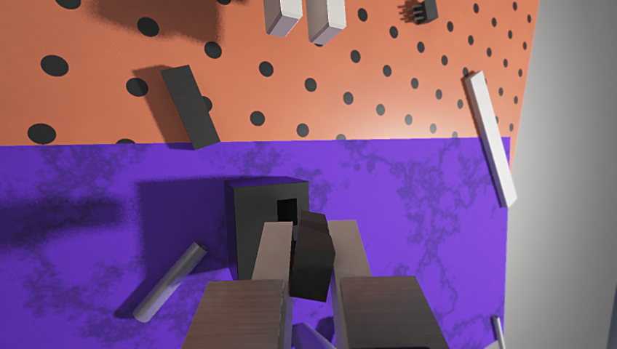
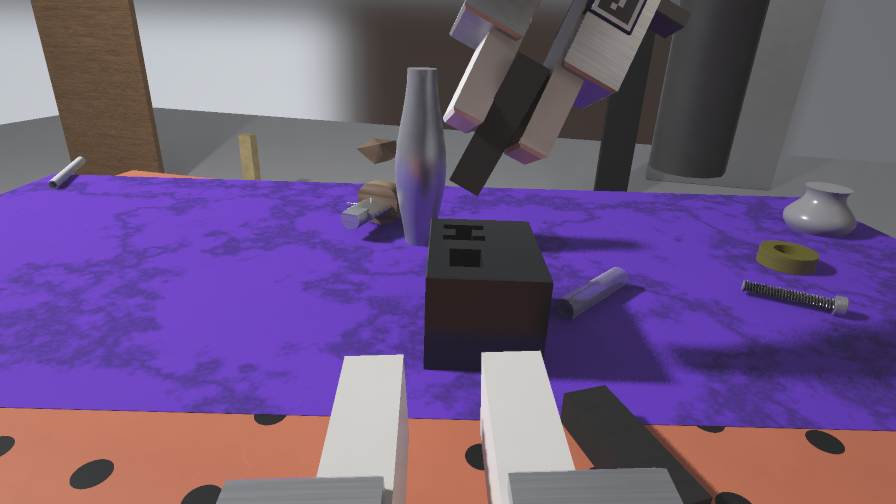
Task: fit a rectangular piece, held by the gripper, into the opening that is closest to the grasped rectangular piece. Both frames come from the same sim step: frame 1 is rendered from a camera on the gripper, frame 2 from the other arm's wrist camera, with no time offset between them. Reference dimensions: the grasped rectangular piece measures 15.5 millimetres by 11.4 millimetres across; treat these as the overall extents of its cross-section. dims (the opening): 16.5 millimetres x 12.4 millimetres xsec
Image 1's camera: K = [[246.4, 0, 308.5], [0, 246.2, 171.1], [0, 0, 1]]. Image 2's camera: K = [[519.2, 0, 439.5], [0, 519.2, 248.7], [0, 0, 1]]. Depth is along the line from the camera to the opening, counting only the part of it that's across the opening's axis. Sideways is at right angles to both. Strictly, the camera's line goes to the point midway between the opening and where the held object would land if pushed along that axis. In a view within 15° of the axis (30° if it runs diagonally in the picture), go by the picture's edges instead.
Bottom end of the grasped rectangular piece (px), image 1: (310, 227)
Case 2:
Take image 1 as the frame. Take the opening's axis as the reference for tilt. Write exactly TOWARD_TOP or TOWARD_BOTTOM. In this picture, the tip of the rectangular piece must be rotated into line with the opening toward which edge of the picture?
TOWARD_BOTTOM
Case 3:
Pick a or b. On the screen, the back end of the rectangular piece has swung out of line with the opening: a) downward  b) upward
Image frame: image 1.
a
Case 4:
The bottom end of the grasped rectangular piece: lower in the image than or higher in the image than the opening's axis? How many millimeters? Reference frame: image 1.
Lower, 0.3 mm
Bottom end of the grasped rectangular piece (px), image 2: (466, 183)
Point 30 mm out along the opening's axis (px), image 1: (309, 226)
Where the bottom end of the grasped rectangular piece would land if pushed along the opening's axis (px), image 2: (462, 256)
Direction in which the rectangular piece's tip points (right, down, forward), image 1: [0.00, -0.07, 1.00]
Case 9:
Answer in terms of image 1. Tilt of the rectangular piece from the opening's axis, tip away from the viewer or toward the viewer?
Away
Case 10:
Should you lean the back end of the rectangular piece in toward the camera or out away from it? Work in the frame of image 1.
away
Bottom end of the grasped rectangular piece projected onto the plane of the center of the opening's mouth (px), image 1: (289, 214)
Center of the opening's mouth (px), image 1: (287, 212)
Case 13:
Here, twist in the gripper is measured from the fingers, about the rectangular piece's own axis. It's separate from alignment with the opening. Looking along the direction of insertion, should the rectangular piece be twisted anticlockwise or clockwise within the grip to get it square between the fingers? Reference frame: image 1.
anticlockwise
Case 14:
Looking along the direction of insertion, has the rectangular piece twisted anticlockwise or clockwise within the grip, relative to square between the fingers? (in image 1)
clockwise
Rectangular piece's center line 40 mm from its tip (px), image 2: (524, 80)
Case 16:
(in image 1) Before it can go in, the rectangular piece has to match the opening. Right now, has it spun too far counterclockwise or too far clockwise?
clockwise
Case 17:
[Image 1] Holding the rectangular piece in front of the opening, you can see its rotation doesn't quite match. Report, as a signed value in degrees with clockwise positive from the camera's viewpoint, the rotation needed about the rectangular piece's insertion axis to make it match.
-11.9 degrees
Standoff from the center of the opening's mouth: 28.5 mm
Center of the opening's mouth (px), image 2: (465, 257)
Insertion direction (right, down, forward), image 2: [-0.03, 0.92, 0.39]
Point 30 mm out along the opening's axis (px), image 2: (470, 180)
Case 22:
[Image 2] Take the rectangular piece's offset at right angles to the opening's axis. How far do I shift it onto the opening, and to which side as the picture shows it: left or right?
1.2 mm to the right
